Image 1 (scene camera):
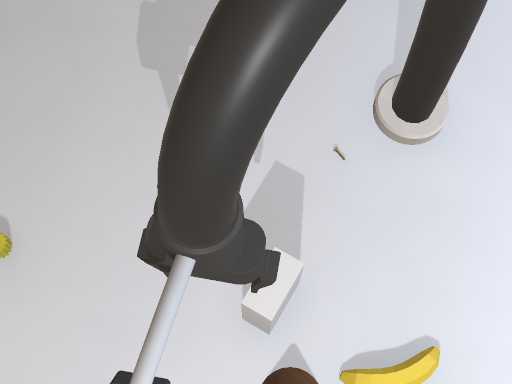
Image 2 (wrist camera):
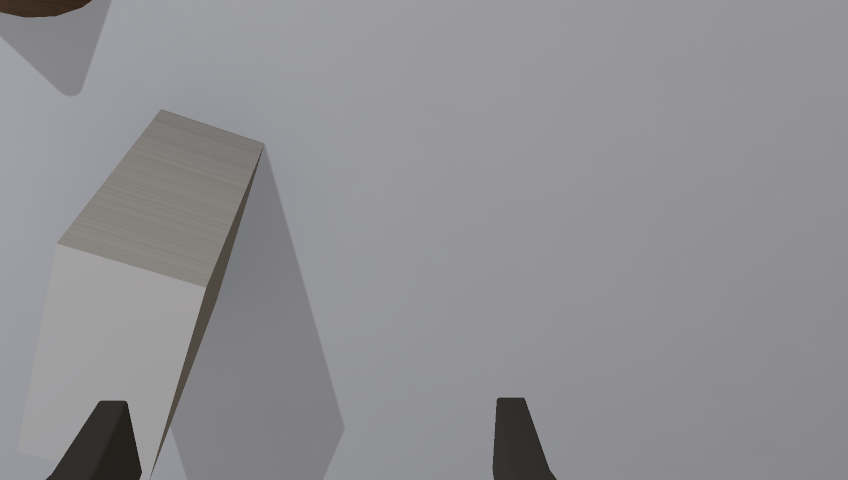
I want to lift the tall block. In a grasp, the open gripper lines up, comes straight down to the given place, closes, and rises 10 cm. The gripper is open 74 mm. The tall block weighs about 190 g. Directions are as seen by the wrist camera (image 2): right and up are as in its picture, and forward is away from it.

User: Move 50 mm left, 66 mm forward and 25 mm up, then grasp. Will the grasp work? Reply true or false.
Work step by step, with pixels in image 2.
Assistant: Open fingertips: (40, 296) and (300, 294)
Their height above the table: 55 mm
Way in: clear.
The fingers overlap it by 36 mm from their tips.
Width at the pads: 40 mm
Once gripped, the pads press on it about 5° from head-on.
Weight: about 190 g
Center of mass: (155, 279), 1 mm horizontally from the middle of where it's gripped
The pads can hold that.
Answer: true
